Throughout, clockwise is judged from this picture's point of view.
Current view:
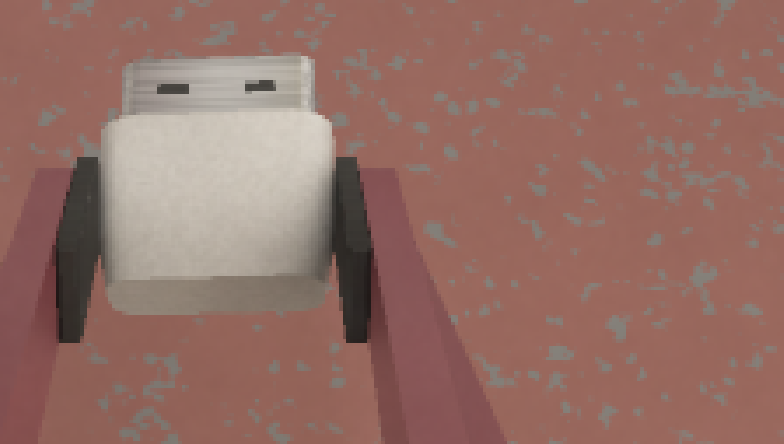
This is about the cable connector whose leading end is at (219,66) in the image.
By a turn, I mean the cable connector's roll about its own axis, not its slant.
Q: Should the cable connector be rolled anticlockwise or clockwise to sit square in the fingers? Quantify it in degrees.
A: Clockwise, 5°
